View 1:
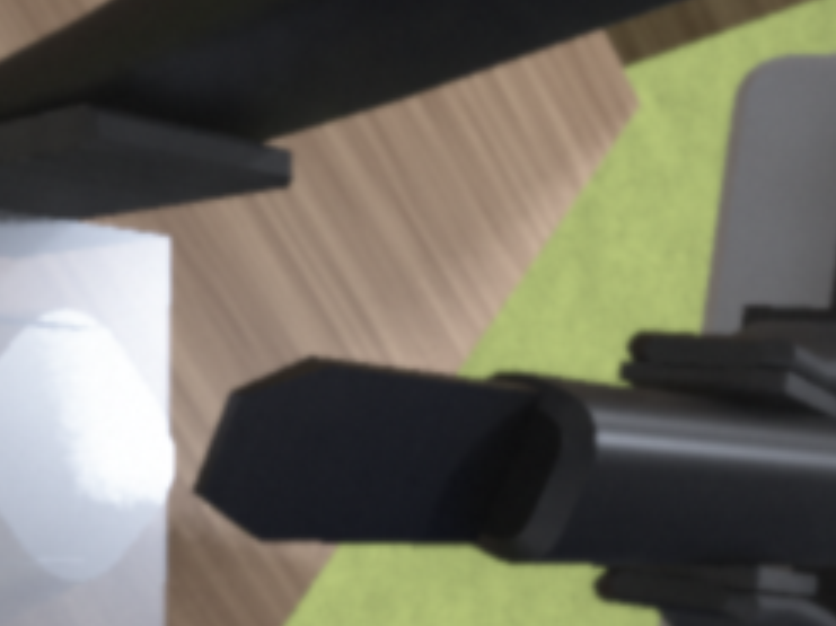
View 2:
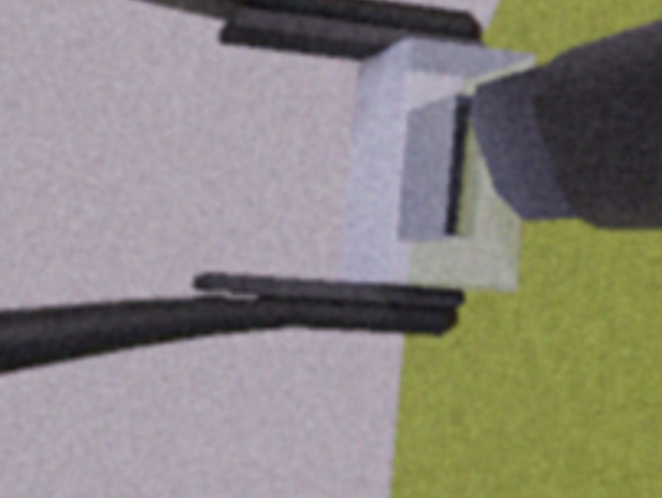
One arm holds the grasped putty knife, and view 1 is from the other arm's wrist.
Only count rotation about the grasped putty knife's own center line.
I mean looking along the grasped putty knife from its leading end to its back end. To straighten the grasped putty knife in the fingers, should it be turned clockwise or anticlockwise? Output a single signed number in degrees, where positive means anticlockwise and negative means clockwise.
20

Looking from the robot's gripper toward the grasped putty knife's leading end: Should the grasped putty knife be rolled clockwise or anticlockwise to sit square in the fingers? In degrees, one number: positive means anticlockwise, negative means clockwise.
-20

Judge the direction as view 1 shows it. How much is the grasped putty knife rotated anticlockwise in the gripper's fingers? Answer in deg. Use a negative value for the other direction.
-20
